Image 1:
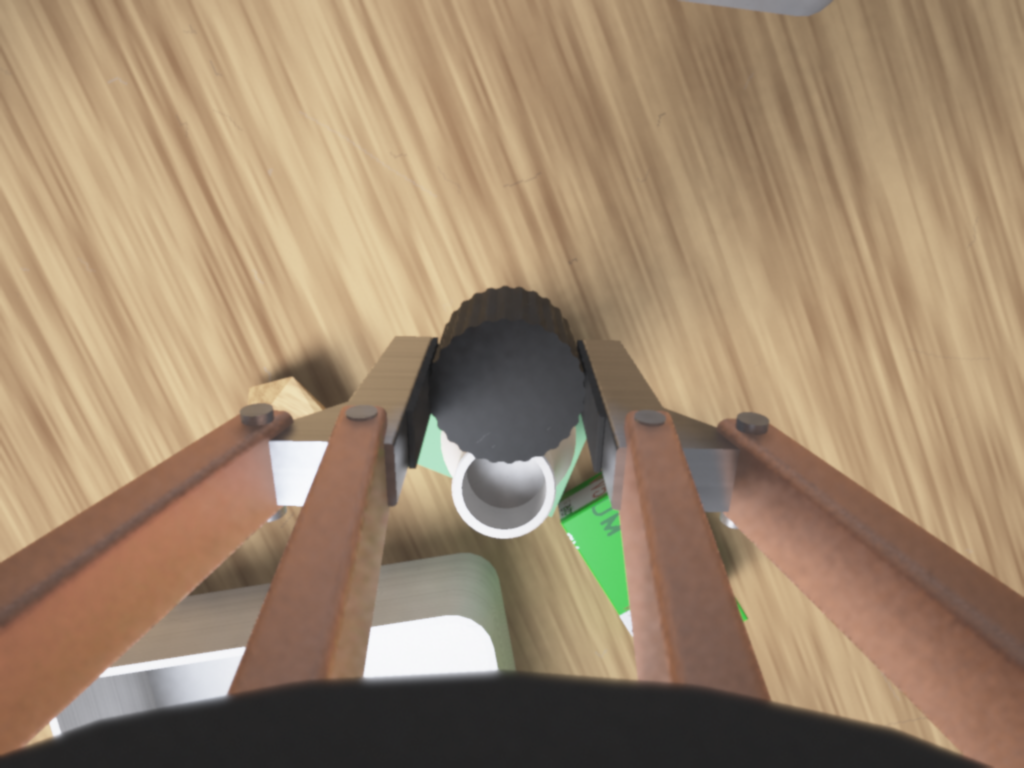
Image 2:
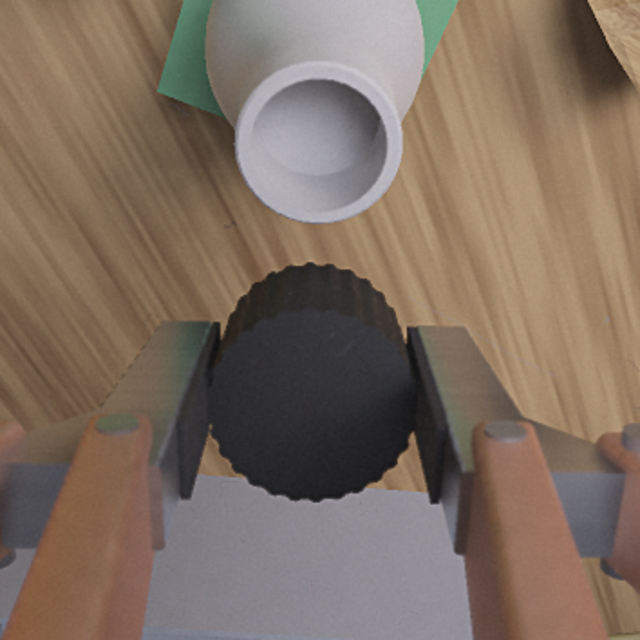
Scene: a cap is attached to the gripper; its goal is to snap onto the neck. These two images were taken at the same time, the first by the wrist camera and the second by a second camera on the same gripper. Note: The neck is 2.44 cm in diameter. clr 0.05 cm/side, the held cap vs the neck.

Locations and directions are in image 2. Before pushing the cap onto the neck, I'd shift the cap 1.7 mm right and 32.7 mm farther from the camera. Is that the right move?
No. That move goes the wrong way. Tilt the cap's tail end 13.6° farther from the camera, pivoting on its leading end. Move the cap 1.7 mm right and 32.7 mm closer to the camera. Then guide it straight on.
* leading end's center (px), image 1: [507, 351]
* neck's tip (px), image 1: [504, 489]
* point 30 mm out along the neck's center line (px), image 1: [499, 541]
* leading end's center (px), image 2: [313, 349]
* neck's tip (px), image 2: [318, 148]
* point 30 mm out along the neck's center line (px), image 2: [323, 243]
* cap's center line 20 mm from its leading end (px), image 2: [312, 399]
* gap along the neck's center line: 3.6 mm
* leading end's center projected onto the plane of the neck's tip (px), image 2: [313, 337]
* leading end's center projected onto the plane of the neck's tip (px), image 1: [508, 349]
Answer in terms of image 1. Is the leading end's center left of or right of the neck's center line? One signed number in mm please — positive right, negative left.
1.0
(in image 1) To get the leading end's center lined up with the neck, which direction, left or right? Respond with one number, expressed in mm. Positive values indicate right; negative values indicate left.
-1.0
